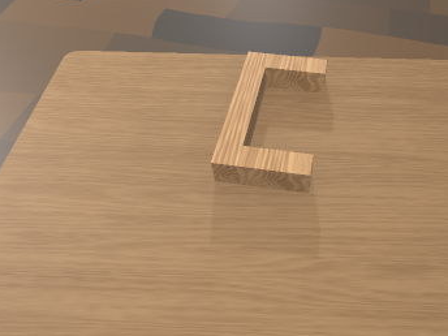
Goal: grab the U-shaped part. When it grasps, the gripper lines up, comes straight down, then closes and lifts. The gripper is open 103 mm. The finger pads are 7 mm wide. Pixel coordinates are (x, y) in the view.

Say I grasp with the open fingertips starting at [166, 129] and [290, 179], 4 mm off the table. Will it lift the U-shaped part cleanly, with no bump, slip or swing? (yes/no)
no
